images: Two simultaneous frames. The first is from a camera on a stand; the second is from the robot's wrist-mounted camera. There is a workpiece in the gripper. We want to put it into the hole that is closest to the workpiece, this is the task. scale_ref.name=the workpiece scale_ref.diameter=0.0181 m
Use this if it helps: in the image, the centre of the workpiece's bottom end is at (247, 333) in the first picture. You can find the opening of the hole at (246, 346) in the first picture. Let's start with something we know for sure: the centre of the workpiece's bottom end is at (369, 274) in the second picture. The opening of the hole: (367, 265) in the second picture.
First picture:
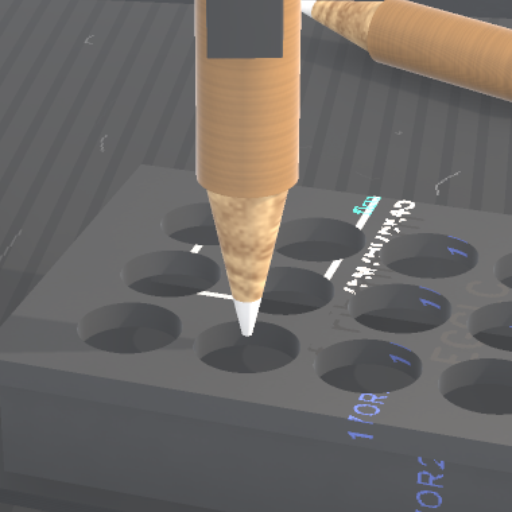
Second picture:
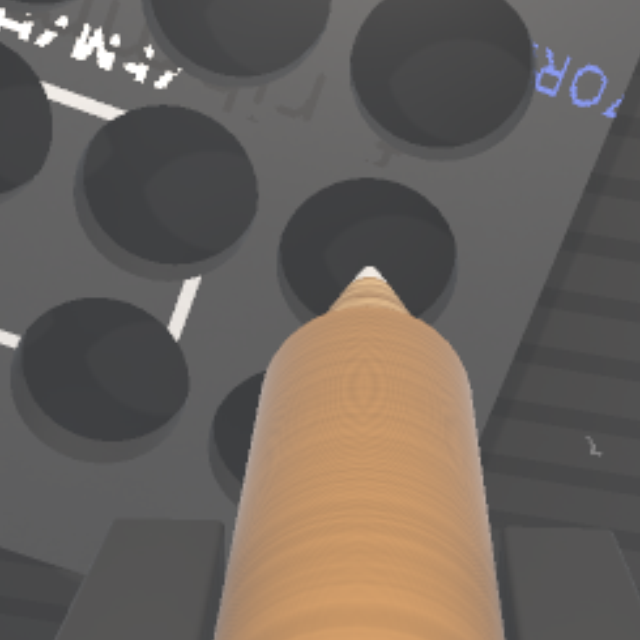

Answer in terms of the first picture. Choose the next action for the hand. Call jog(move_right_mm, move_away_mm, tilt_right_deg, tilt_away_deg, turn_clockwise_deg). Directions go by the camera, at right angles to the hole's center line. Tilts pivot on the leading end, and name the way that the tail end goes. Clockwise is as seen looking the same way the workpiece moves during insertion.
jog(0.0, 0.3, 0, 0, 0)
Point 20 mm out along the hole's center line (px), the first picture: (247, 249)
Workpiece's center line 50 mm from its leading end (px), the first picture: (247, 80)
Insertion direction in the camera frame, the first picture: [0.01, 0.87, 0.49]
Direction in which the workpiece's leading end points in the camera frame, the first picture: [0.01, 0.87, 0.49]
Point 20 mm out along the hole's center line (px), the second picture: (365, 337)
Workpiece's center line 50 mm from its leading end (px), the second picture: (363, 514)
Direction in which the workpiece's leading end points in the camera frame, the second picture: [-0.01, -0.22, 0.98]
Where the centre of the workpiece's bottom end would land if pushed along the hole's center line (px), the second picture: (370, 265)
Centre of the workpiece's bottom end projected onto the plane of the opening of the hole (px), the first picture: (247, 347)
